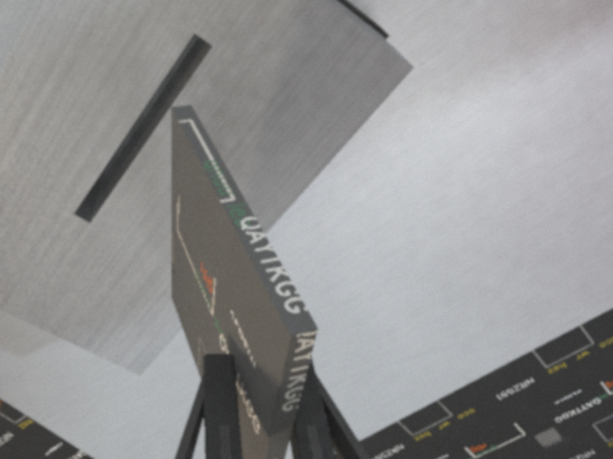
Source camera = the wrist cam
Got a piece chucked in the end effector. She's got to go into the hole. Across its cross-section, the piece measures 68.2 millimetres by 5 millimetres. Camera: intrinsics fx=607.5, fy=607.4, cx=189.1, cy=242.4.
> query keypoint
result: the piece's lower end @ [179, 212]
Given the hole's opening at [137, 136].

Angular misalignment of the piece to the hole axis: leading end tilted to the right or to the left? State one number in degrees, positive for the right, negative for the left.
-17
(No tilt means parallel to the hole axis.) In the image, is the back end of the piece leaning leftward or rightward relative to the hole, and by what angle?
Rightward, 17°
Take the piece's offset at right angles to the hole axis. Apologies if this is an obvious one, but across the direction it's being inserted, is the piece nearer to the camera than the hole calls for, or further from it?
further
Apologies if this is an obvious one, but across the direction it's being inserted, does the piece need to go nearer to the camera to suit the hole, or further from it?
nearer
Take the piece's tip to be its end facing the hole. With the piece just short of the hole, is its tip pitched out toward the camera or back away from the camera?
Out toward the camera
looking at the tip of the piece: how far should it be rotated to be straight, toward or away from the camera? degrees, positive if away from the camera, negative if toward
+7°
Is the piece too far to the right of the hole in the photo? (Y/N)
Y
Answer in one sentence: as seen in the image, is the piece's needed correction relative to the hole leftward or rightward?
Its needed correction is leftward.
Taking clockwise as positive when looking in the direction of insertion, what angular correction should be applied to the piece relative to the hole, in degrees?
34°
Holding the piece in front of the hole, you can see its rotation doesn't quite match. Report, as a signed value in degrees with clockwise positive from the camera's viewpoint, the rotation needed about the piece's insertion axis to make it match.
+34 degrees
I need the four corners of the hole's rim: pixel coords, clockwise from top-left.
[194, 33], [212, 46], [90, 223], [73, 214]
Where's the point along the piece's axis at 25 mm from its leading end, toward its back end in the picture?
[205, 273]
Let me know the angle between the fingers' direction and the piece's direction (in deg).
19
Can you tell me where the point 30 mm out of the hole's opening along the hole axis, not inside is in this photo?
[129, 183]
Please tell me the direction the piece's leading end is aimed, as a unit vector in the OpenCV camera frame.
[-0.28, -0.65, 0.71]
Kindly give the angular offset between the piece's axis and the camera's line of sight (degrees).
42
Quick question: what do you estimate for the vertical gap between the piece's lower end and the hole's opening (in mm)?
21
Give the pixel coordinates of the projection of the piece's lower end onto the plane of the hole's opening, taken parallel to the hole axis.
[180, 178]
